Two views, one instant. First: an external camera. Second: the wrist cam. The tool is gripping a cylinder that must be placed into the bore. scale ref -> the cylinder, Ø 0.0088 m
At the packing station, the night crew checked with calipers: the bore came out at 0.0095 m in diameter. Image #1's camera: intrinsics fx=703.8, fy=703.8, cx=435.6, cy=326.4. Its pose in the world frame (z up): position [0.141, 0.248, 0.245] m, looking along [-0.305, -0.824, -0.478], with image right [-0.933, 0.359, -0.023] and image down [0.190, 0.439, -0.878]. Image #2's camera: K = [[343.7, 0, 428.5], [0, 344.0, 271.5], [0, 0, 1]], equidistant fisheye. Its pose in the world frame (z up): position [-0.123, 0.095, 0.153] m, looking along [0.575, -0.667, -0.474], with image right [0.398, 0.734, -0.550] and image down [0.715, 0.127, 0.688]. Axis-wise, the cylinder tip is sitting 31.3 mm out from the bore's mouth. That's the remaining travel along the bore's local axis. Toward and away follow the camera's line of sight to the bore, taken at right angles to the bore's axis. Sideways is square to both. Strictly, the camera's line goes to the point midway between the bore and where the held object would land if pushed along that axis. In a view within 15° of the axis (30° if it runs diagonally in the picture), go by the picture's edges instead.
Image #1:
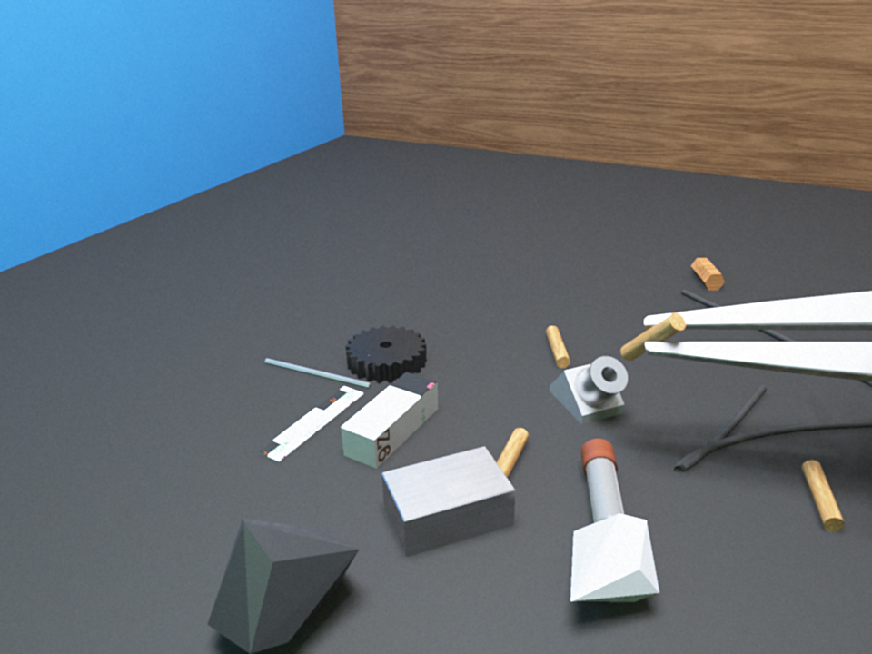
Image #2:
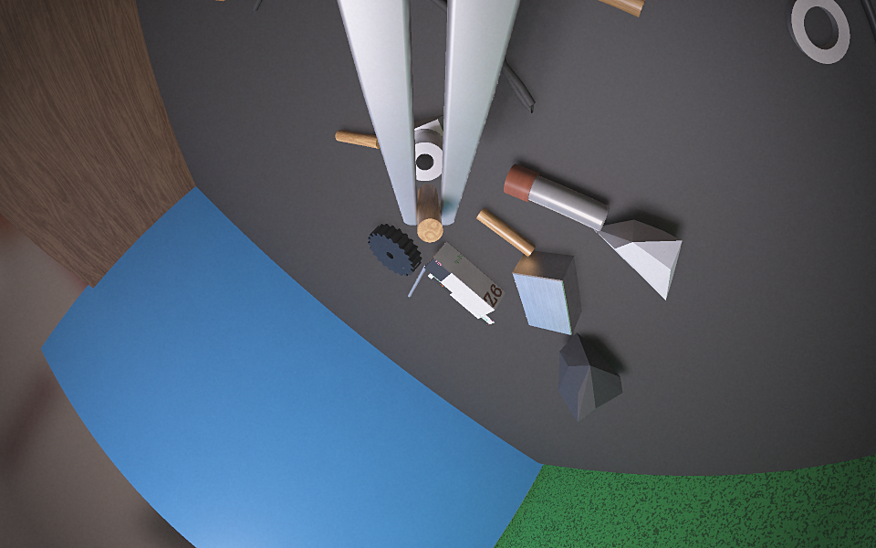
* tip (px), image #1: (628, 353)
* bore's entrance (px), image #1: (609, 374)
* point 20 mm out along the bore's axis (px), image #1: (624, 360)
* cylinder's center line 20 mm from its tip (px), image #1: (650, 338)
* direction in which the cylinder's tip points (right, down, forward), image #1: [-0.32, 0.39, 0.86]
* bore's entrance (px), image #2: (424, 162)
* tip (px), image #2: (427, 193)
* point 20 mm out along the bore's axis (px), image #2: (425, 176)
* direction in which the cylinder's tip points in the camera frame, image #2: [-0.02, -0.52, 0.86]
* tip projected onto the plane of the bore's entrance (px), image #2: (427, 168)
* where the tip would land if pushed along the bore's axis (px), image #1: (603, 375)
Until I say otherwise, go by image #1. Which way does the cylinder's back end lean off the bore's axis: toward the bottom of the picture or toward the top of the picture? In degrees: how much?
6 deg down
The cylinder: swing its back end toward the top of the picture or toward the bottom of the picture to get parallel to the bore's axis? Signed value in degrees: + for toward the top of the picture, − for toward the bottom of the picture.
+6
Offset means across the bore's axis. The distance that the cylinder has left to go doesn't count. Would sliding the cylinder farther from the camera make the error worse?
No
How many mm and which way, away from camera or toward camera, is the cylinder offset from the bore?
3.2 mm toward the camera.
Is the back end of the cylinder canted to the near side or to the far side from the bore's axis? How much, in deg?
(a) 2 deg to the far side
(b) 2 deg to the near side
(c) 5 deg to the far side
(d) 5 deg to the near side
c
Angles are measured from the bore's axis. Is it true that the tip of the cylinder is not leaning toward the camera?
No
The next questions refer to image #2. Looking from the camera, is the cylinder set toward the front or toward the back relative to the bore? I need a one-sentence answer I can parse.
It is set toward the back.
